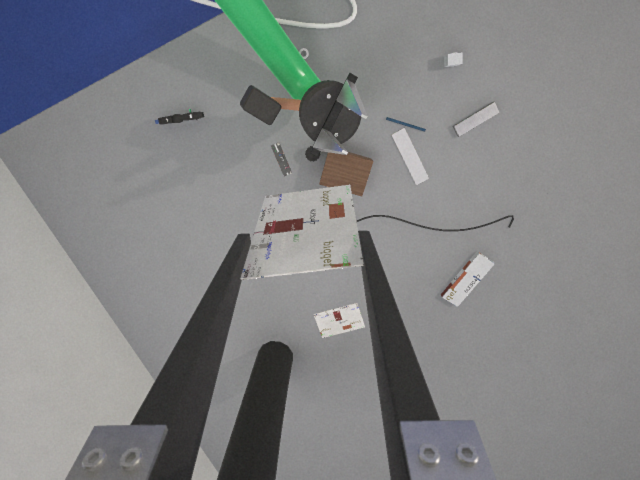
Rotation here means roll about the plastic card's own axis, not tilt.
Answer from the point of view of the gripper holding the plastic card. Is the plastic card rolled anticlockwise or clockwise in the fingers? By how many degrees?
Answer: Anticlockwise, 7°
